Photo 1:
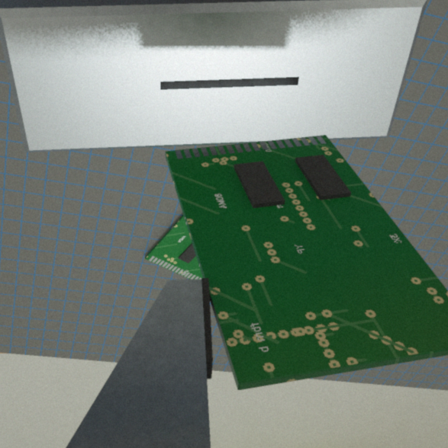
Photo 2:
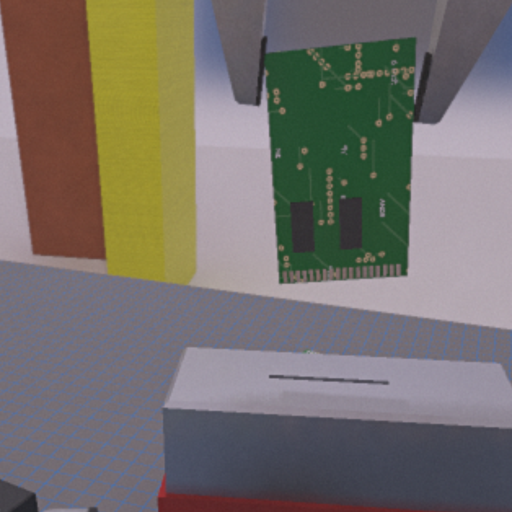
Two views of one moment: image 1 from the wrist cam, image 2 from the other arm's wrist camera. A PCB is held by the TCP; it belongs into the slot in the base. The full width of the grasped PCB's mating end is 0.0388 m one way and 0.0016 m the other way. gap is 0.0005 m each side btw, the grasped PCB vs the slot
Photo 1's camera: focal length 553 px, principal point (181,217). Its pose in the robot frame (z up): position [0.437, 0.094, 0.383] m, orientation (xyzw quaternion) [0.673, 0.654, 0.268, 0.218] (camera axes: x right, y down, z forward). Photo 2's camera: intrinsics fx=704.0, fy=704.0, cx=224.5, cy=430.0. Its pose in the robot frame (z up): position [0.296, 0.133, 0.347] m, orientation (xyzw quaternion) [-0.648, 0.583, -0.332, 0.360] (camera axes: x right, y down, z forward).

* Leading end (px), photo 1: (246,145)
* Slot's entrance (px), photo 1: (230,83)
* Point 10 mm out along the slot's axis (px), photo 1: (235,100)
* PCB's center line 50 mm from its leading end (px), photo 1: (330,299)
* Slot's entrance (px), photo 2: (328,379)
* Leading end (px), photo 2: (342,279)
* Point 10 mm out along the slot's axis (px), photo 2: (331,352)
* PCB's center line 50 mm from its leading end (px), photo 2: (339,102)
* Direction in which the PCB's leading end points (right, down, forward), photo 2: [0.10, 0.84, 0.53]
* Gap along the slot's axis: 35.4 mm
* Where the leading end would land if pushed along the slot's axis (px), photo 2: (332,382)
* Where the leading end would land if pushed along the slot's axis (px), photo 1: (226,77)
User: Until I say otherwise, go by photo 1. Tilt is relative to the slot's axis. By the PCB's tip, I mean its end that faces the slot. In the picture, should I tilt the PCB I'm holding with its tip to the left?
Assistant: No
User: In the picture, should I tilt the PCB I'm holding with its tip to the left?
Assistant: No
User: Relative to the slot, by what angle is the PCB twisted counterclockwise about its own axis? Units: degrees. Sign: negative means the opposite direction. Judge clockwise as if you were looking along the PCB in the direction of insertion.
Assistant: 0
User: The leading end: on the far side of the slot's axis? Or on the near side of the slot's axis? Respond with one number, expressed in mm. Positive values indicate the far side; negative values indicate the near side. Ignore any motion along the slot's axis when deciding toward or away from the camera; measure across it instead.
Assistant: -2.1
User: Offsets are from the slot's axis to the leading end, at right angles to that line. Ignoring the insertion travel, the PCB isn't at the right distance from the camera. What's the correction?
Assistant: Move it farther from the camera.
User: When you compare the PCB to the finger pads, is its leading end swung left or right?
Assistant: Left
